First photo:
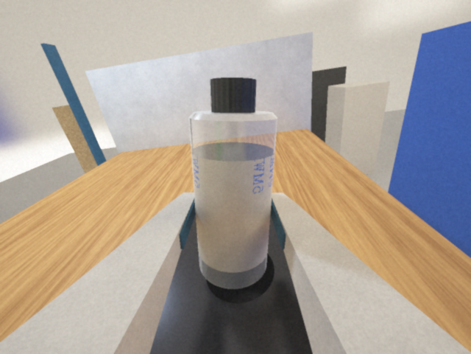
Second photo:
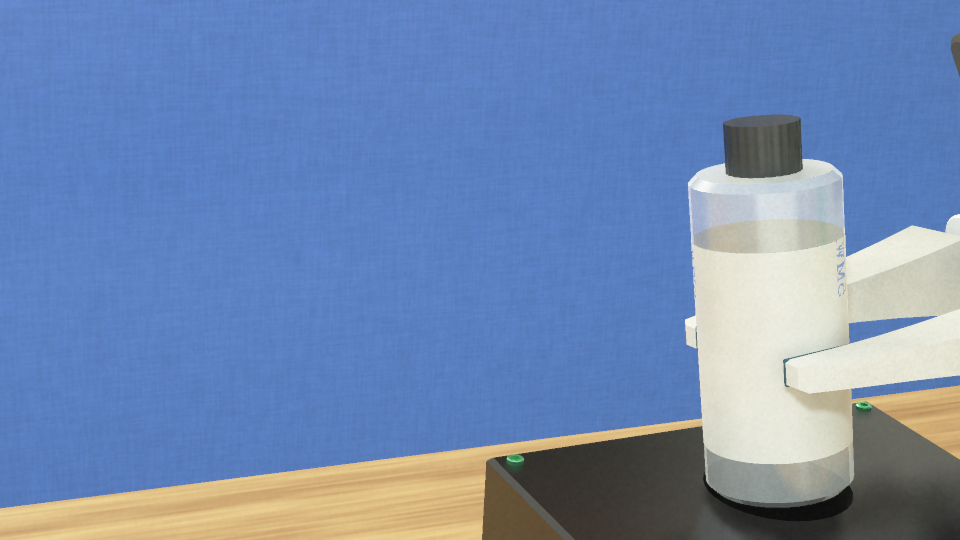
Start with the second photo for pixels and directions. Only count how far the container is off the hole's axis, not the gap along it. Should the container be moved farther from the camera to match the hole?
Yes

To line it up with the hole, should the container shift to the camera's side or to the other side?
the other side

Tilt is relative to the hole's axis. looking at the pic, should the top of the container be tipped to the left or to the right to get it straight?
right

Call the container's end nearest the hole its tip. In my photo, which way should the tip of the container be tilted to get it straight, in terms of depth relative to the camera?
Away from the camera

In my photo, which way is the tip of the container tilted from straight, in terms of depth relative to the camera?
Toward the camera
